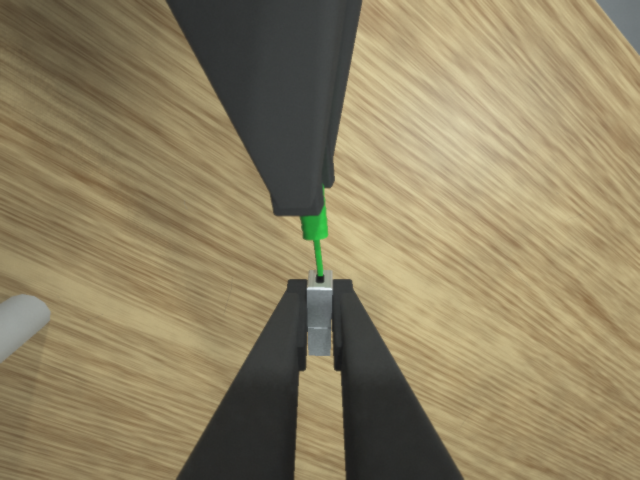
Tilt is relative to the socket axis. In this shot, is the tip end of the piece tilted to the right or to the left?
It's tilted to the right.
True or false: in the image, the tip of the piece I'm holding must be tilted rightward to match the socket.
False
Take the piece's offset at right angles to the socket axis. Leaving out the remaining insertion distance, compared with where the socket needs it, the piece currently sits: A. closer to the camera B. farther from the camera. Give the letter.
B
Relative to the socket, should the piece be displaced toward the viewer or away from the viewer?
Toward the viewer
